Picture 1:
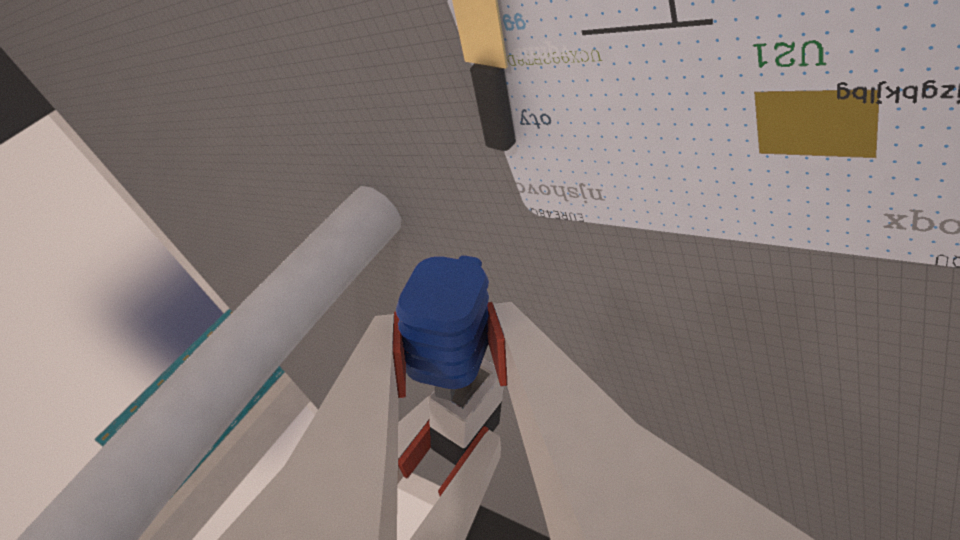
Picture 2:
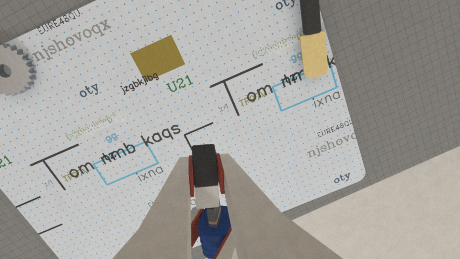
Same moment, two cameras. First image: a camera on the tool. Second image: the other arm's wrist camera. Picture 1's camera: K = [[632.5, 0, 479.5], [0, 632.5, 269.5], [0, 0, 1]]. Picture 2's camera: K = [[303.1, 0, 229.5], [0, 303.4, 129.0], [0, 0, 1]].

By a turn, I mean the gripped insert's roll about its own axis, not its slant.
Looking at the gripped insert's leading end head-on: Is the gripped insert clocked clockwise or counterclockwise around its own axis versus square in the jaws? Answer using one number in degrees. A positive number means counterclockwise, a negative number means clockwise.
+23
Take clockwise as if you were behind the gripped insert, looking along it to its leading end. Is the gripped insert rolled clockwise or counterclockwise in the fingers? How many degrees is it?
clockwise, 23 degrees
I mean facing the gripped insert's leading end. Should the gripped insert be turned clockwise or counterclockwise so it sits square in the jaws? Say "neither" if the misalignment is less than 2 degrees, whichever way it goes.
clockwise
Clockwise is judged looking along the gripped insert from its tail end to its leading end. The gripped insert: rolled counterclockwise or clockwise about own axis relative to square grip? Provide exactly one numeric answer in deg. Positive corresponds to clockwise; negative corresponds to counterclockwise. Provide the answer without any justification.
+23
